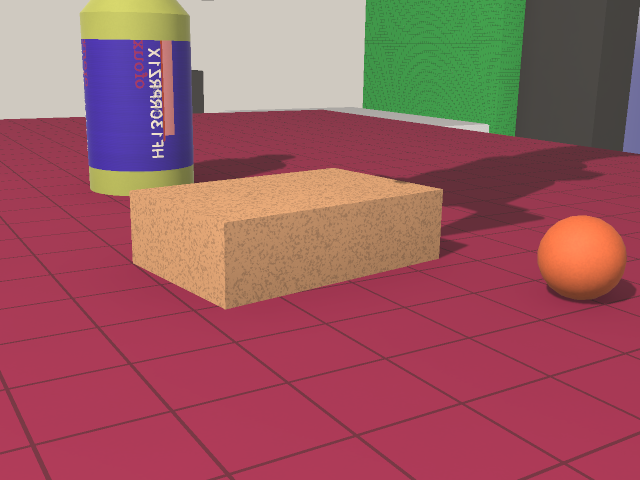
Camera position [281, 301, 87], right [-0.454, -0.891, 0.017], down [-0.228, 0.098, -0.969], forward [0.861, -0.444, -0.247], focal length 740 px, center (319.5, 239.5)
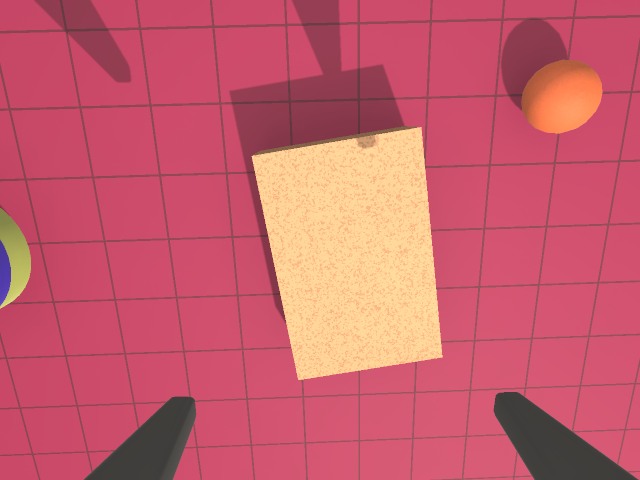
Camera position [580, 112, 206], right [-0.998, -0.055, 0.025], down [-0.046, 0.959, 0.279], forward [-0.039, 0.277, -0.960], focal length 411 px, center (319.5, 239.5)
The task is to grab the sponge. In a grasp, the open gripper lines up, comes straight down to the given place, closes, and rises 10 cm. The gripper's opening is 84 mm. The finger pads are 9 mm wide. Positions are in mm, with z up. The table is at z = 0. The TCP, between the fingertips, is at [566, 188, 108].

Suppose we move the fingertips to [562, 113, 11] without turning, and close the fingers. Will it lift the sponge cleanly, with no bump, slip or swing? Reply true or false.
false

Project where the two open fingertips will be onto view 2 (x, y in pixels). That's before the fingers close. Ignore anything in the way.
[256, 127] and [439, 127]

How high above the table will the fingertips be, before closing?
11 mm

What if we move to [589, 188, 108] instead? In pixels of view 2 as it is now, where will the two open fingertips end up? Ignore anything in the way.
[114, 405] and [416, 400]

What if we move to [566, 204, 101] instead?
[203, 436] and [475, 432]
